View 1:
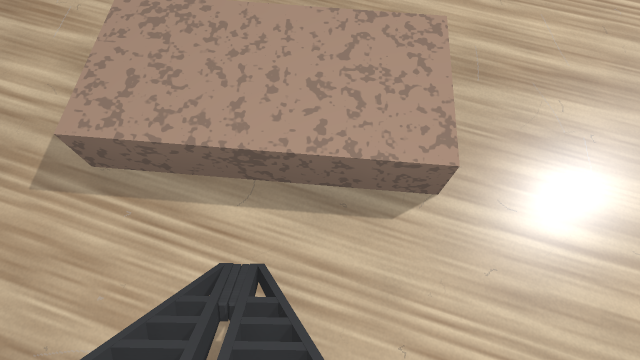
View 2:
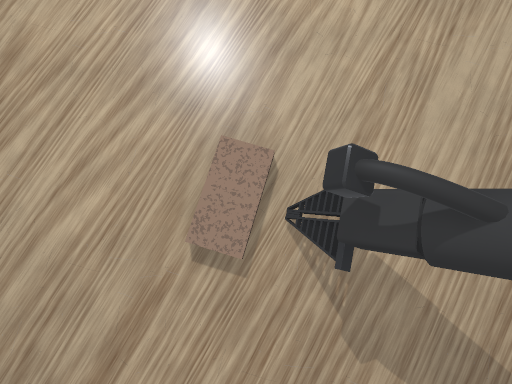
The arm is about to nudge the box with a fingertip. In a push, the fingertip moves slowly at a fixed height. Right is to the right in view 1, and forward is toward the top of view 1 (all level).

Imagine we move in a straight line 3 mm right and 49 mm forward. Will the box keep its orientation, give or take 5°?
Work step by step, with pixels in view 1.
The push goes from (242, 271) to (265, 123).
In view 1, it goes mostly up.
The center of mass is at (272, 90). Projected to the push's height, it's at (273, 96).
The push's line passes through the center of mass.
Pushing up, through the center of mass, slides it with almost no turn.
Answer: Yes.

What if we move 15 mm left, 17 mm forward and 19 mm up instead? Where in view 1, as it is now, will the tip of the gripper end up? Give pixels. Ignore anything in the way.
(175, 185)

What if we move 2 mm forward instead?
(243, 263)
